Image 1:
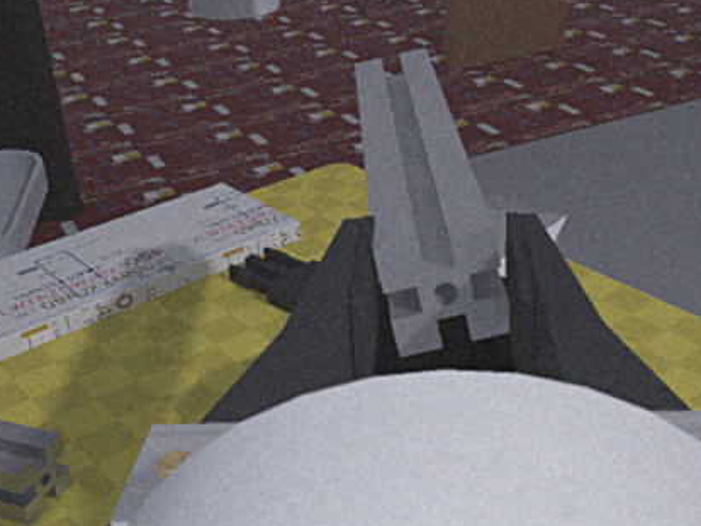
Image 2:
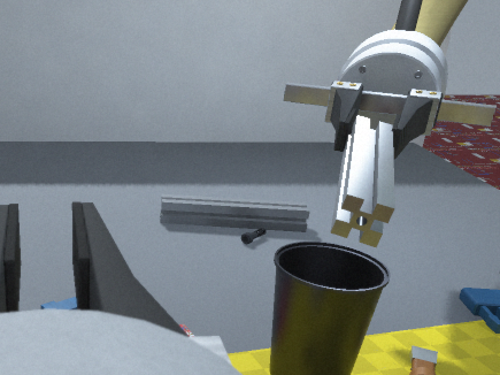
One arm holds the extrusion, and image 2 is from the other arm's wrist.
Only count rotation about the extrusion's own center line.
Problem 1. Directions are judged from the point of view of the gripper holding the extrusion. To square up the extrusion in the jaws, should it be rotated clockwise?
Yes
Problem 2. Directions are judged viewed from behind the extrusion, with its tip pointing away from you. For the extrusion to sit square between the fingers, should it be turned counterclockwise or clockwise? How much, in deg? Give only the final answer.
Clockwise, 10.1°
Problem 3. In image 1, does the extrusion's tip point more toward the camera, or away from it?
Away
